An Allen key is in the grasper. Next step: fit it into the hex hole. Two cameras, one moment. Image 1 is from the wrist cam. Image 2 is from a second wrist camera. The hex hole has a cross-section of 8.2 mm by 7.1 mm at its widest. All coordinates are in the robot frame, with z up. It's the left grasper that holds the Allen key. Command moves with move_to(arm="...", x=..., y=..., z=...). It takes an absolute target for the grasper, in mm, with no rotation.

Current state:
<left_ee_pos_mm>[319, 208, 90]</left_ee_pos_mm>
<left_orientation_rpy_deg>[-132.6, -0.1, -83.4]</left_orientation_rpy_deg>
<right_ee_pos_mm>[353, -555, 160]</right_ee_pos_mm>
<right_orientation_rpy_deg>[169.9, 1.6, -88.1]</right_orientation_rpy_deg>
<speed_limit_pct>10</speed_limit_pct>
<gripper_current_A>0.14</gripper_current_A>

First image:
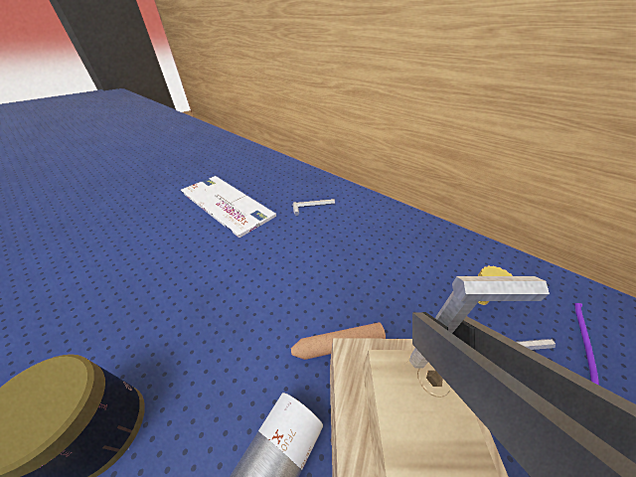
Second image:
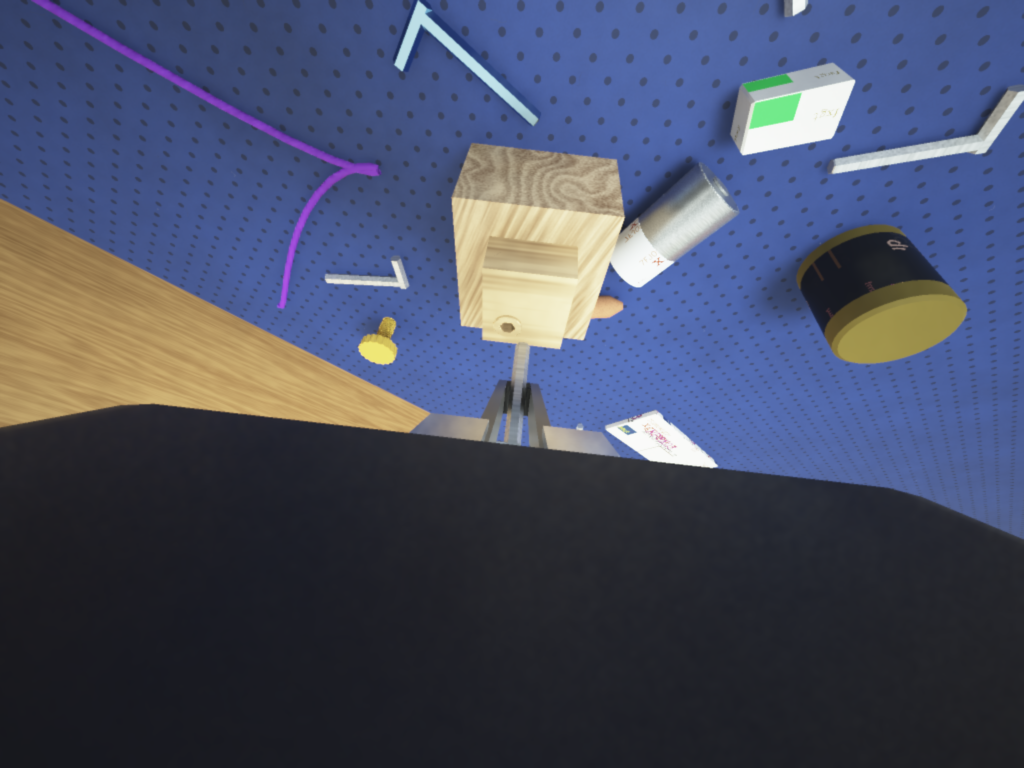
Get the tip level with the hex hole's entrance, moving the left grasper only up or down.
move_to(arm="left", x=319, y=208, z=84)
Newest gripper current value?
0.14 A
